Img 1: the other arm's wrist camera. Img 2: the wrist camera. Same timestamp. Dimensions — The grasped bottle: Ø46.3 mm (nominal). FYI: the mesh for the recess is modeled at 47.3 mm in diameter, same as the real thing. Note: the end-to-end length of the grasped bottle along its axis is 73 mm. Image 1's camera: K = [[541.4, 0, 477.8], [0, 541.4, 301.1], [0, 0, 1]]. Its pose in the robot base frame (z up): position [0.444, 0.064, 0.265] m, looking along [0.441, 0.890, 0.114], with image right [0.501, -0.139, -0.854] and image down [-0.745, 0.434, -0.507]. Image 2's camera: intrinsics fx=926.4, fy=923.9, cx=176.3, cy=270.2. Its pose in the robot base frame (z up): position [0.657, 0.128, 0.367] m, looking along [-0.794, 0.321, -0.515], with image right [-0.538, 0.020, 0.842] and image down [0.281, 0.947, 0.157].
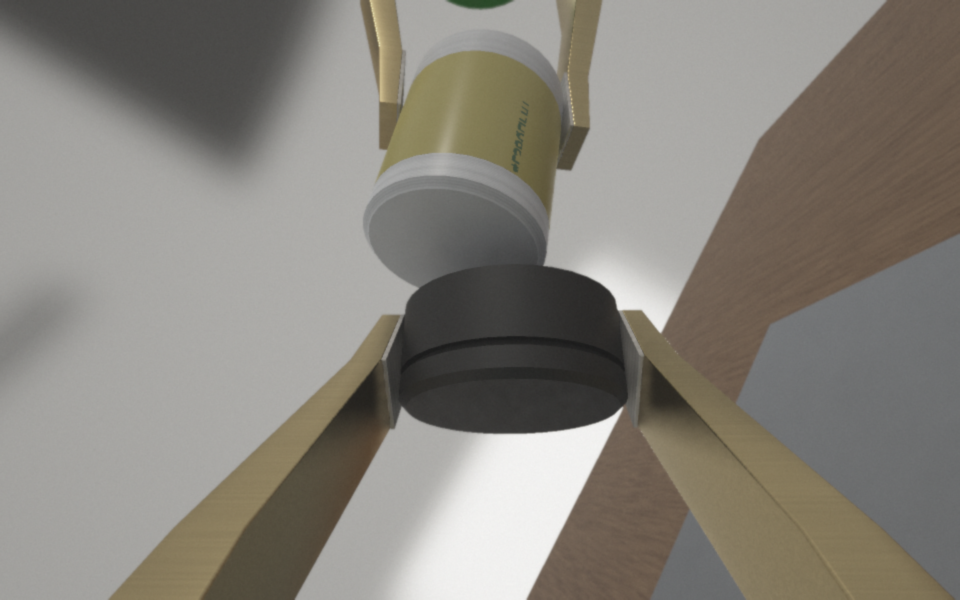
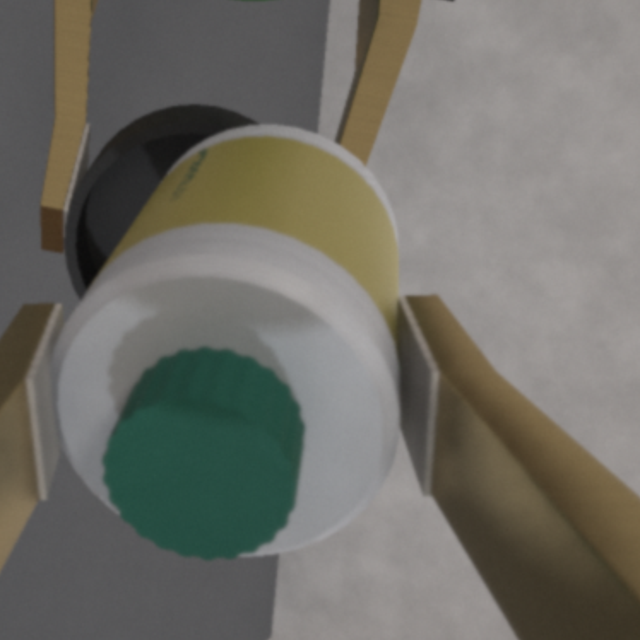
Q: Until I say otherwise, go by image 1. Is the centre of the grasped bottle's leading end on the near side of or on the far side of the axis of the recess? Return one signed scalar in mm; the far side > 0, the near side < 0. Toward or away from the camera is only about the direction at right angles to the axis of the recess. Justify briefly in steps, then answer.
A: Image 1: leading end at (452, 251), recess at (510, 316)
Image 2: leading end at (270, 242), recess at (191, 248)
Let g be the gap along the axis, d the offset away from image 1's camera, and s the offset to the right in image 1
s ≈ -14.4 mm
In image 1 it looks 16.5 mm out along the axis: 0.91 g - 0.41 d - 0.02 s = 16.5
In image 2 it looks -2.7 mm out along the axis: 0.3 g + 0.95 d - 0.03 s = -2.7
Solving: g = 14.3 mm, d = -7.8 mm
Answer: -7.8

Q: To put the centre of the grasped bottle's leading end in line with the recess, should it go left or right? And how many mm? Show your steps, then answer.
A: Leading end at (452, 251), recess at (510, 316)
Gap along the axis ≈ 14.2 mm
Pushed straight in, it lands at (450, 302)
Its miss has a component of 59.2 px left
Scale that way ≈ 4.12 px/mm
Offset = 59.2 / 4.12 = 14.4 mm
Answer: 14.4 mm right

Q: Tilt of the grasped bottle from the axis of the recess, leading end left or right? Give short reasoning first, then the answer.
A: Leading end at (452, 251)
50 mm back along its center line: (483, 121)
If it were straight, that would be at (457, 102)
The difference has a component of 25.6 px right
At about 3.41 px/mm, that's 25.6 / 3.41 = 7.5 mm
Its back end leans asin(7.5 / 50) = 9° that way, so its leading end points left
Answer: Left

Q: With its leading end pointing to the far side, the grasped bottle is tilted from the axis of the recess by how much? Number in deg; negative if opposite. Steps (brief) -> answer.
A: Leading end at (452, 251)
50 mm back along its center line: (483, 121)
If it were straight, that would be at (457, 102)
The difference has a component of 16.2 px to the far side
At about 2.57 px/mm, that's 16.2 / 2.57 = 6.3 mm
Its back end leans asin(6.3 / 50) = 7° that way, so its leading end points to the near side
Answer: -7

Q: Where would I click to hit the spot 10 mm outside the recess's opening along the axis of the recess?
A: (509, 280)

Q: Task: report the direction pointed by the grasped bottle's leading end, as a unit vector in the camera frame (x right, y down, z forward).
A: [-0.16, 0.83, -0.54]

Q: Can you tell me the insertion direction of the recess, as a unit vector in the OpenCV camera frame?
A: [-0.01, 0.90, -0.44]

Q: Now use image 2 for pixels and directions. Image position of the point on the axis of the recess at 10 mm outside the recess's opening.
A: (189, 264)

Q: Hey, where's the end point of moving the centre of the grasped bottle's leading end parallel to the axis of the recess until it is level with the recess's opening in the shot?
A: (266, 221)

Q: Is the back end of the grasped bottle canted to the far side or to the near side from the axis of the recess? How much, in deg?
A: 6 degrees to the far side

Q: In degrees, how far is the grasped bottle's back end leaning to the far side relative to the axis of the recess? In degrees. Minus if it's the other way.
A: 6

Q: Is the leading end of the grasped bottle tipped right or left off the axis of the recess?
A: Right
